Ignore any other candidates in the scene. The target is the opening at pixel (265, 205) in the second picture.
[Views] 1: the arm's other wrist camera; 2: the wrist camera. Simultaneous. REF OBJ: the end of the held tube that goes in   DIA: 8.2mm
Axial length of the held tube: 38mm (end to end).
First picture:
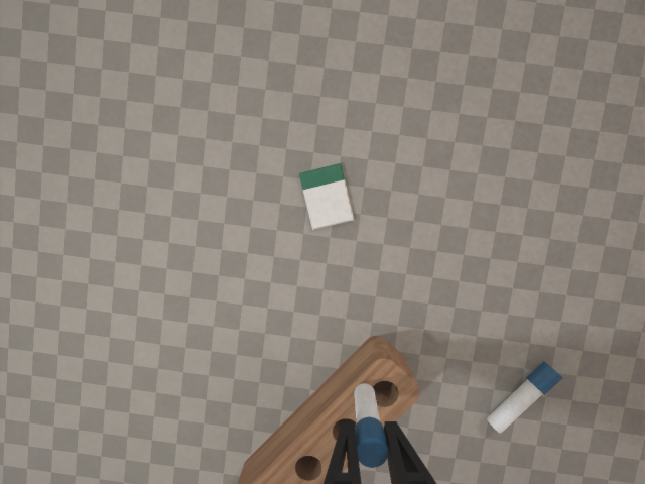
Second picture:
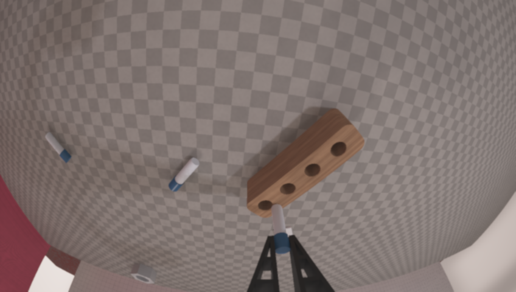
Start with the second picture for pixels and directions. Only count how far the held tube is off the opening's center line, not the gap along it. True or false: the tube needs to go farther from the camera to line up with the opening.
False

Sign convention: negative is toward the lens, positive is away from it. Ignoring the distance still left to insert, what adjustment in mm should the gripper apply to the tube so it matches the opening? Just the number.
-2.2

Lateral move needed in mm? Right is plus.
-8.1 mm

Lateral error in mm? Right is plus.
8.1 mm

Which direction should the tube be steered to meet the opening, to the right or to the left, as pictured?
It should be steered to the left.
